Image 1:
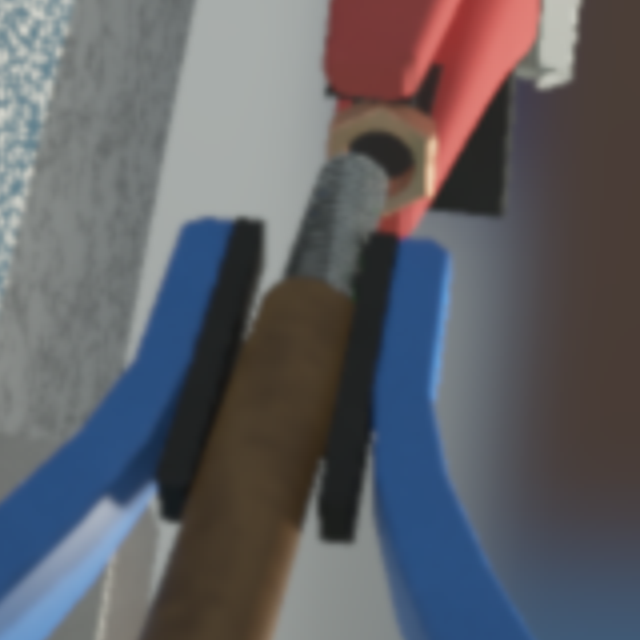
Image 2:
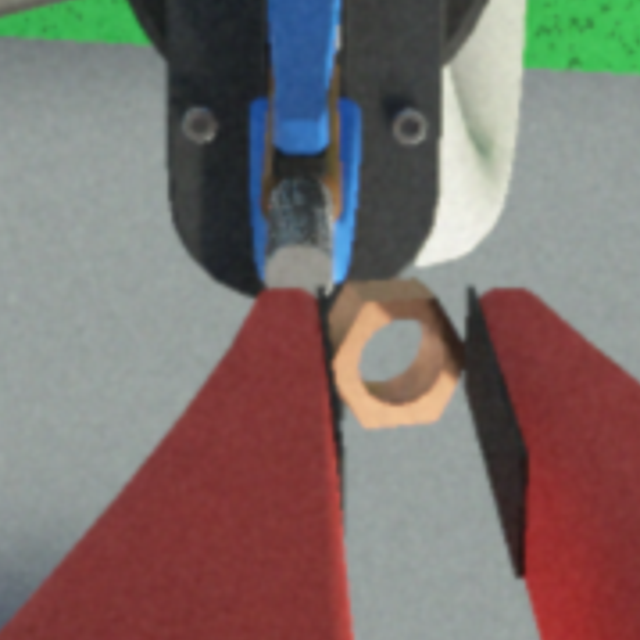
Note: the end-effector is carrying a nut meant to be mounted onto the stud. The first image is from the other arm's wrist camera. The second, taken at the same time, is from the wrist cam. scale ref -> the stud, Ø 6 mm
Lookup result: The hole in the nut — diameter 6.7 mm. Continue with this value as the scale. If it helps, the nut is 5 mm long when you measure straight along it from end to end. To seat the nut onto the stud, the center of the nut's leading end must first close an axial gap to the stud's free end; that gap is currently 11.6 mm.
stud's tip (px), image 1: (352, 181)
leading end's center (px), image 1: (378, 164)
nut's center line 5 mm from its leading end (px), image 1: (383, 147)
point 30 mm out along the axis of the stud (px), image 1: (409, 6)
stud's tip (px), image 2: (299, 276)
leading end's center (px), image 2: (380, 339)
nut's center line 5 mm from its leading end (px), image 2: (400, 362)
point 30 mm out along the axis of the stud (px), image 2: (294, 449)
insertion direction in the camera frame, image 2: [0.04, -0.26, 0.97]
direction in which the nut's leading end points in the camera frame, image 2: [-0.24, -0.18, 0.96]
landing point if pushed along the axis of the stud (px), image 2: (375, 280)
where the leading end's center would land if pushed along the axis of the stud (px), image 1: (355, 241)
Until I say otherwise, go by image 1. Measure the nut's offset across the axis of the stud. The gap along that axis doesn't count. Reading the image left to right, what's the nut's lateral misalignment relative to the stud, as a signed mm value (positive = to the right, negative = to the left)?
+2 mm
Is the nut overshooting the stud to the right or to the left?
right
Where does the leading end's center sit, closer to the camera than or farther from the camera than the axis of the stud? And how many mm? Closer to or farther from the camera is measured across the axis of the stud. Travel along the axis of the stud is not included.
farther, 6 mm
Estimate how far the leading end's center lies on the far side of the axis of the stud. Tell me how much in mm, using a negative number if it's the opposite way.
6
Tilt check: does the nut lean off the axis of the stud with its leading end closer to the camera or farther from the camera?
closer
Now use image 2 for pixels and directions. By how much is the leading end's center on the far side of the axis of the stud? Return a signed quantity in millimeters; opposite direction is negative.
1
